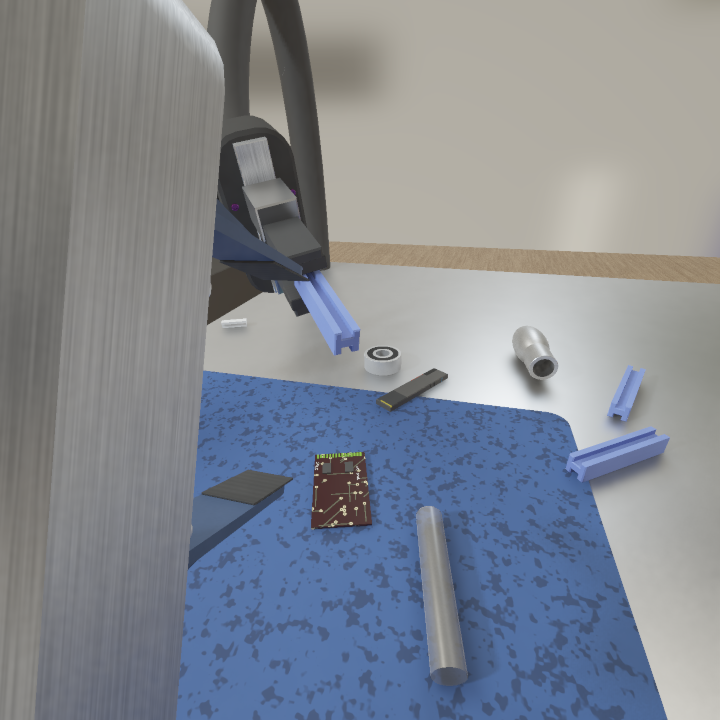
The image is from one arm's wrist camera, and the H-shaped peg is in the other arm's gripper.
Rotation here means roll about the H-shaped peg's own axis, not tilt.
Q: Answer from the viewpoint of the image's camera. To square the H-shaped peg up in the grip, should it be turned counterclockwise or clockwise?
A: counterclockwise
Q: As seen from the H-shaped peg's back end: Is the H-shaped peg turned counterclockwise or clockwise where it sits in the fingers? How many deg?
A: 9.7 degrees counterclockwise
